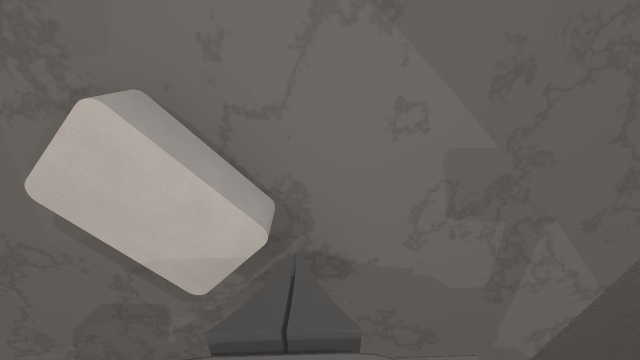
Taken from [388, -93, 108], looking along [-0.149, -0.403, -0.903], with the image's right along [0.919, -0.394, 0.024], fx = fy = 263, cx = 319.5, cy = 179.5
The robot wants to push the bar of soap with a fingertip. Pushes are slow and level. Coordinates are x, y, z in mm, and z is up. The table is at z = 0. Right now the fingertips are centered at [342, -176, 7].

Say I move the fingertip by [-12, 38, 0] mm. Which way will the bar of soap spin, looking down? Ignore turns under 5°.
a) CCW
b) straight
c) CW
a
